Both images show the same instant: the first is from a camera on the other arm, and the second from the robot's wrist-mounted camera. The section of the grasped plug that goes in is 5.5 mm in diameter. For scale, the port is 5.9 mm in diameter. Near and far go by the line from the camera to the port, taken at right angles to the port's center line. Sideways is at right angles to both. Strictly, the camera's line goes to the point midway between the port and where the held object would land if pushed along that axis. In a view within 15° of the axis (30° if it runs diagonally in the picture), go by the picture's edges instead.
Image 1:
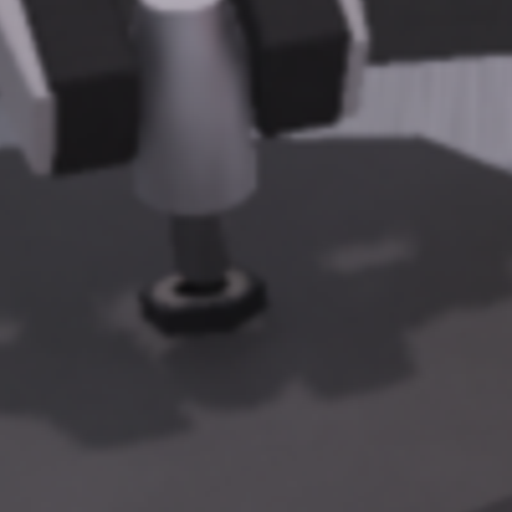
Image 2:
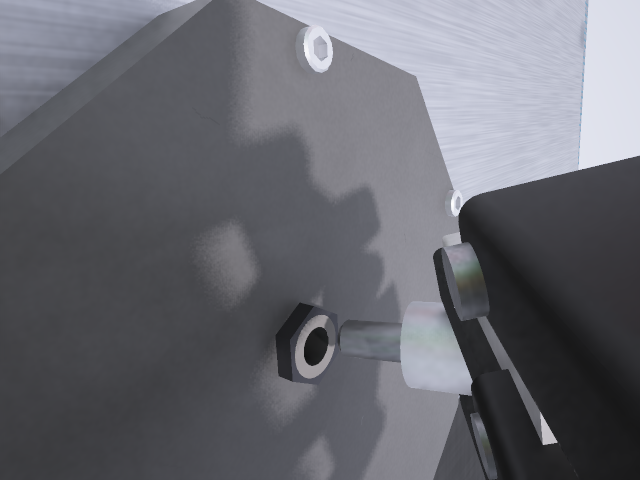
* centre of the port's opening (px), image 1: [201, 286]
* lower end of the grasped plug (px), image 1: [203, 273]
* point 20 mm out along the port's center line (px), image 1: [176, 102]
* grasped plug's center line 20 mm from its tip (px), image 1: [190, 104]
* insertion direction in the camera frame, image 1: [0.04, 0.93, 0.38]
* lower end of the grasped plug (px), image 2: [342, 337]
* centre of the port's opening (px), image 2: [316, 346]
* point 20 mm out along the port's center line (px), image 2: [440, 385]
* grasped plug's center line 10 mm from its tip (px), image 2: [406, 343]
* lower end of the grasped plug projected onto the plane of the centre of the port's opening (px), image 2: [328, 333]
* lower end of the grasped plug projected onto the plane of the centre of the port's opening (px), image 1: [206, 298]
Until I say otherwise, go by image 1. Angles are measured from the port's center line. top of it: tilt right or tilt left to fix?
left
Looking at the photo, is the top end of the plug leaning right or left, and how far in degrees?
Right, 2.8°
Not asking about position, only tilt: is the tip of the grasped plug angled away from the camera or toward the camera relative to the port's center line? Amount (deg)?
12.4 degrees away
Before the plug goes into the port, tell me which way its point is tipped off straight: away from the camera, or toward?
Away
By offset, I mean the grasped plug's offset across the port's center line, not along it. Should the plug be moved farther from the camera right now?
Yes
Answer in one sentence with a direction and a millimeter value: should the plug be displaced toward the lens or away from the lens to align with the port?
It should be displaced 3.3 mm away from the lens.
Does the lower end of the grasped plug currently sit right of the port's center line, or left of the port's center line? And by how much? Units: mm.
0.3 mm right
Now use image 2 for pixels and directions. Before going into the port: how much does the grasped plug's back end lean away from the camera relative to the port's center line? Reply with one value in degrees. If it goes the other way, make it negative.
+7.7
